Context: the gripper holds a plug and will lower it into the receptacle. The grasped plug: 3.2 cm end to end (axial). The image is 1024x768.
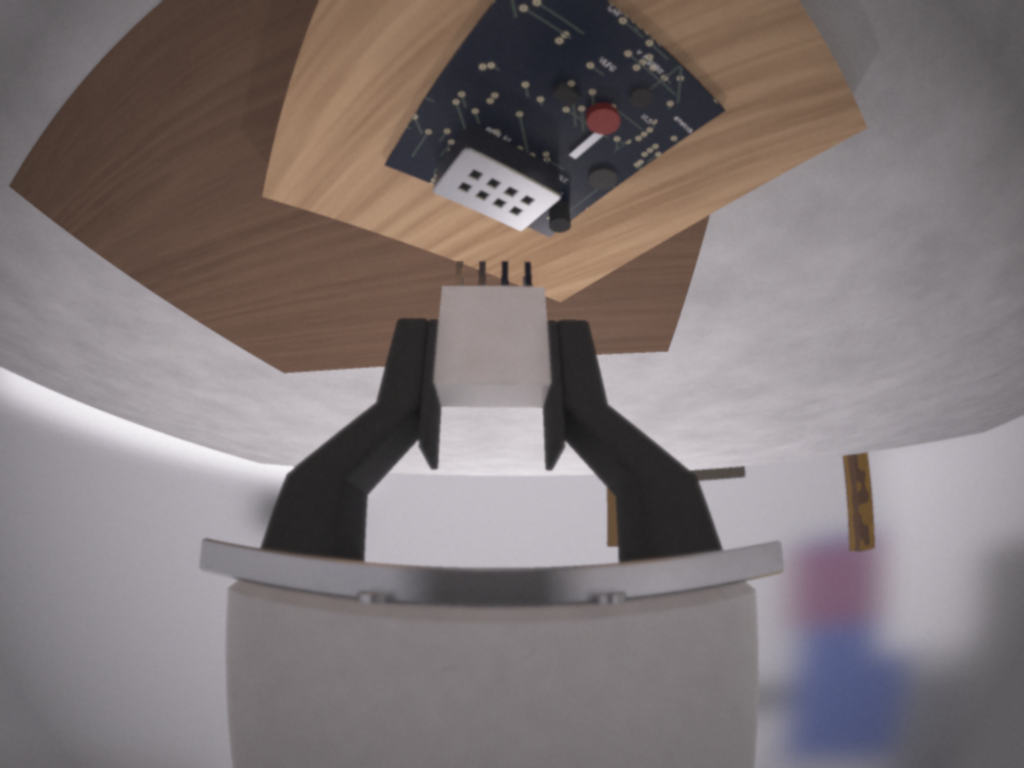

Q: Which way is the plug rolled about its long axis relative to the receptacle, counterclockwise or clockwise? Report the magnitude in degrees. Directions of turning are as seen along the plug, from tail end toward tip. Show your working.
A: Across its tip, its midline runs from (457, 270) to (529, 271)
Matched to the receptacle, that would run from (462, 257) to (523, 283)
So it's rolled about 32° counterclockwise
So: counterclockwise, 32 deg
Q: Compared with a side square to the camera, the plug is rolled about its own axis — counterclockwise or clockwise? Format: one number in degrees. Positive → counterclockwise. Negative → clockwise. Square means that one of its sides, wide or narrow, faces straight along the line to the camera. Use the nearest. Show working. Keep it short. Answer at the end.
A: Across its tip, its midline runs from (457, 270) to (529, 271)
Square to the camera, that would run from (457, 270) to (529, 271)
So it's rolled about 0°
So: 0
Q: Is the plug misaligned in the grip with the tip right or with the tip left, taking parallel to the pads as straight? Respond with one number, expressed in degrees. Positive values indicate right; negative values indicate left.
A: 0
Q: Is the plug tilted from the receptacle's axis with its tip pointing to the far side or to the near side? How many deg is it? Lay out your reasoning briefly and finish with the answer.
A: If it were straight, the plug would be seen about 55° from end-on
It's seen about 49° from end-on
Its tail end leans 55 - 49 = 6° to the near side, so its tip points to the far side
So: far side, 6 deg
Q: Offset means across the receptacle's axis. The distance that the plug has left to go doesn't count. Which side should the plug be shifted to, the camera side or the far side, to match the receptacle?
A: The camera side, 4.6 mm.
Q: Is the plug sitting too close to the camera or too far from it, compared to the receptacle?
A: Too far
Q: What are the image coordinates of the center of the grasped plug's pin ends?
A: (493, 270)
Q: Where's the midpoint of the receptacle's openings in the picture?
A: (496, 193)
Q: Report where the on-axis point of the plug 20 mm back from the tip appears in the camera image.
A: (492, 344)
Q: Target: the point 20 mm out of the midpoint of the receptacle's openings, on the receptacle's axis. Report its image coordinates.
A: (492, 256)
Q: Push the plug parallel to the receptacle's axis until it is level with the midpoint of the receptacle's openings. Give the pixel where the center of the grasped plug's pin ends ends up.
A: (497, 206)
